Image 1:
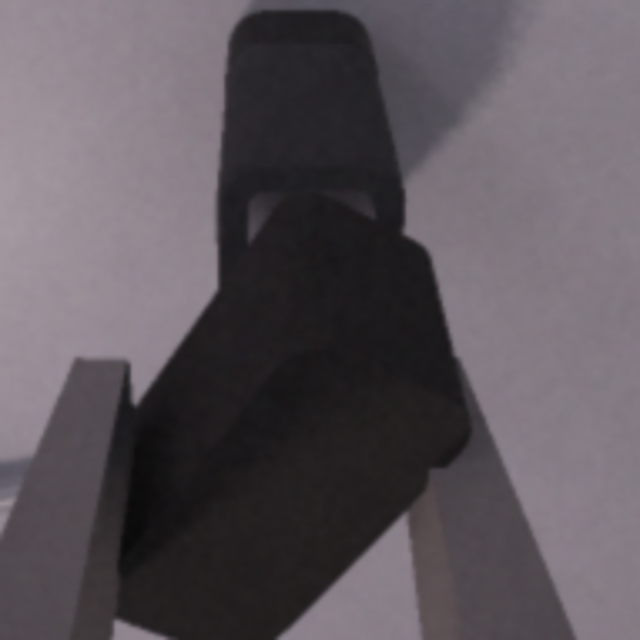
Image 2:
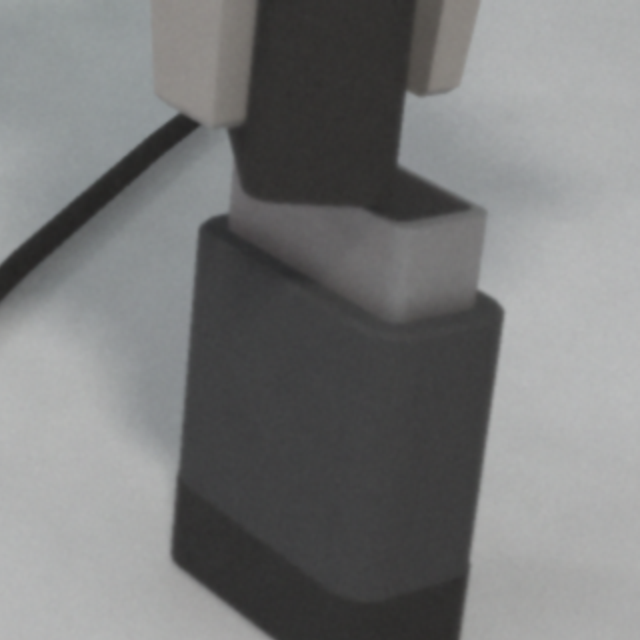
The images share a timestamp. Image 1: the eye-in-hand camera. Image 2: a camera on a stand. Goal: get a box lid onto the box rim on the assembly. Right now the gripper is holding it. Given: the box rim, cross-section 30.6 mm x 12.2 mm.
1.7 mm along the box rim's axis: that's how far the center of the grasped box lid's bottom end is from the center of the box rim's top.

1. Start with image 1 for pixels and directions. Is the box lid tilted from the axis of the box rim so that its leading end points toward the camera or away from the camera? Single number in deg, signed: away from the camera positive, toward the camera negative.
0

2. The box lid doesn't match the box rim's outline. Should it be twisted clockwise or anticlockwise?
anticlockwise

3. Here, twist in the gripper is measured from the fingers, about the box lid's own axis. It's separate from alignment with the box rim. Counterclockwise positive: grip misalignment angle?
-31°

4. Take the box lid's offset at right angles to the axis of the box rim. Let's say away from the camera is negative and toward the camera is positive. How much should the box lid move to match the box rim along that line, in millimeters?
-5.0 mm

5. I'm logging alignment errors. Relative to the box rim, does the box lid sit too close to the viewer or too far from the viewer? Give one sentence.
It sits too close to the viewer.
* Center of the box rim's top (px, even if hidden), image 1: x=312, y=383
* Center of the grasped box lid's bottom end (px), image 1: x=271, y=354
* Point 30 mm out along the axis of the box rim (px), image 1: x=326, y=632
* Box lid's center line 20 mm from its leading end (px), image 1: x=271, y=511
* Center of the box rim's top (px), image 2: x=358, y=173
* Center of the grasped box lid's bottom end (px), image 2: x=302, y=149
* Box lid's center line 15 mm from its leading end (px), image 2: x=316, y=12
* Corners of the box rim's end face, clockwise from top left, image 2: x=228, y=135, x=317, y=121, x=495, y=213, x=403, y=231
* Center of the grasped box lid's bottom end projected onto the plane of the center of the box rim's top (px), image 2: x=301, y=164
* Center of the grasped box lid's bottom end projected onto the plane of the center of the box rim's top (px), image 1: x=271, y=343

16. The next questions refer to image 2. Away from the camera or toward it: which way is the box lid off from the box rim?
away

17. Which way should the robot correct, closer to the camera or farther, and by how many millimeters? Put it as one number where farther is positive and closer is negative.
-1.2 mm
